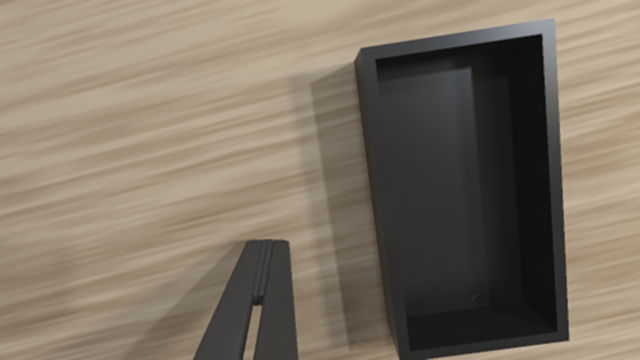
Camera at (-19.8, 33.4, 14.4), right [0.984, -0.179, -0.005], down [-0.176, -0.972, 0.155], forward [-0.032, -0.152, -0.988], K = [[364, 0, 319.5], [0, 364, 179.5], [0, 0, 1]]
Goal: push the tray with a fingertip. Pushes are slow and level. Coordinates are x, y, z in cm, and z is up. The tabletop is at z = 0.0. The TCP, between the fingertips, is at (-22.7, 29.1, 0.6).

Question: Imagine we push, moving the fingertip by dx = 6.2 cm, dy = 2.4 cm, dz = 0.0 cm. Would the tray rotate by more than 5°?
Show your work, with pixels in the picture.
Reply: The push goes from (268, 244) to (415, 156).
In the picture, it goes mostly right.
The center of mass is at (454, 194).
The push's line passes above the center of mass.
Pushing right, above the center of mass, turns it clockwise.
Answer: Yes.
